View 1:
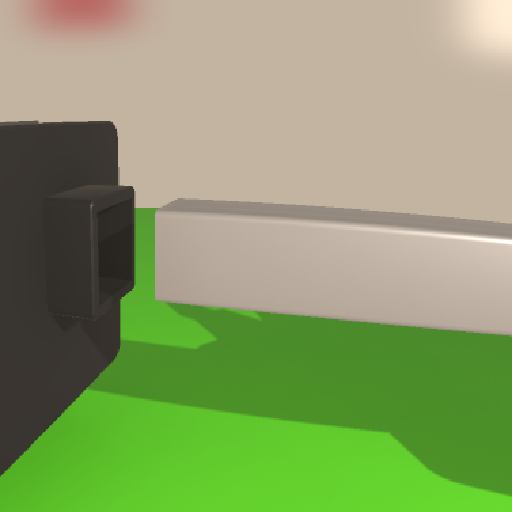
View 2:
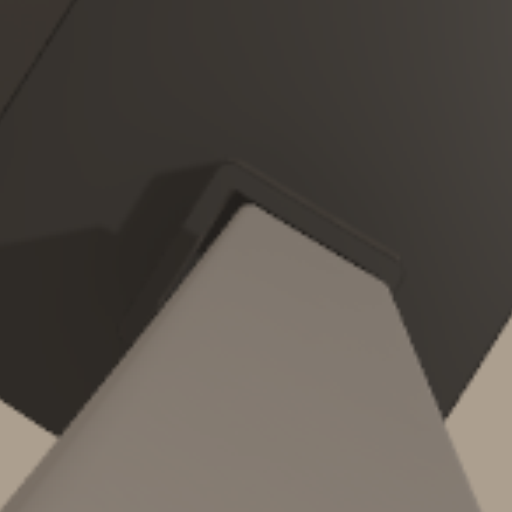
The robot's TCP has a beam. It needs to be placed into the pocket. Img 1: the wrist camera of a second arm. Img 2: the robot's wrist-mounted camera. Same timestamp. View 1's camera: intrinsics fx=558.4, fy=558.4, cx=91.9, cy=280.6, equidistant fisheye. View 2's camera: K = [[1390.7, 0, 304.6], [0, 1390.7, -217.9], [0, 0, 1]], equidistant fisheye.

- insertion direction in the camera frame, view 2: [0.01, 0.24, 0.97]
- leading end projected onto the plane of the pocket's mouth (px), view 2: [277, 302]
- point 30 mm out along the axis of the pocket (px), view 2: [246, 341]
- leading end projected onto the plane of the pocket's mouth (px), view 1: [114, 243]
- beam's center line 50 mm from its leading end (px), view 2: [255, 407]
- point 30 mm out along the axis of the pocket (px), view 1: [242, 260]
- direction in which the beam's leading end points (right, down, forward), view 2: [0.01, 0.23, 0.97]
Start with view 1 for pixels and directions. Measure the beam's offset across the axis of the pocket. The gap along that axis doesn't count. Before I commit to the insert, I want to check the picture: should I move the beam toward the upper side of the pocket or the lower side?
Move it toward the lower side in the picture.
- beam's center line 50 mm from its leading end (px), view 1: [392, 265]
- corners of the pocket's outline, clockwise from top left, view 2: [231, 187], [379, 276], [288, 418], [141, 329]
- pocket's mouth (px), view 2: [259, 304]
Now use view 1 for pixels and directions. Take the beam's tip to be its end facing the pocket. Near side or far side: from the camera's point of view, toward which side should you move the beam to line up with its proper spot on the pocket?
Far side
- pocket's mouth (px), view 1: [116, 249]
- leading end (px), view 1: [168, 247]
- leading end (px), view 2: [274, 317]
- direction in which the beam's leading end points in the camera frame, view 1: [-0.91, -0.09, 0.39]
